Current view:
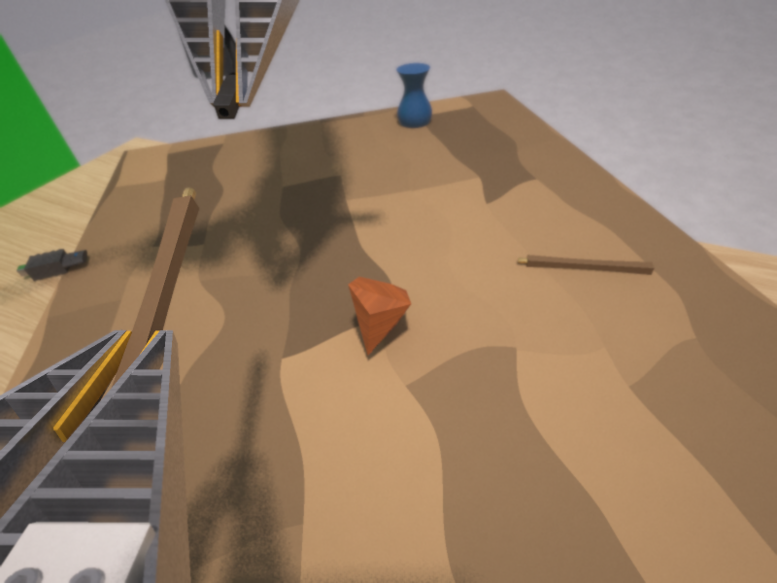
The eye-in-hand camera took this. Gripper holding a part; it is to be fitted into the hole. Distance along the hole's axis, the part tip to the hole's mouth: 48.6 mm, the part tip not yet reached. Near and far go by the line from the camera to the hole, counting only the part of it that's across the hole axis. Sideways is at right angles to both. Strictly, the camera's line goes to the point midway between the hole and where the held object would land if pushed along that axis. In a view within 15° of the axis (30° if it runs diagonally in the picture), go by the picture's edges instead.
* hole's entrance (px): (223, 112)
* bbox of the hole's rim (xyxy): [218, 107, 229, 116]
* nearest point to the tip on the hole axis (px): (190, 191)

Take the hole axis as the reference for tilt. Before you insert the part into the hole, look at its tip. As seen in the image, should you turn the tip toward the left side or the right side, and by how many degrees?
The right side, 3.6 degrees
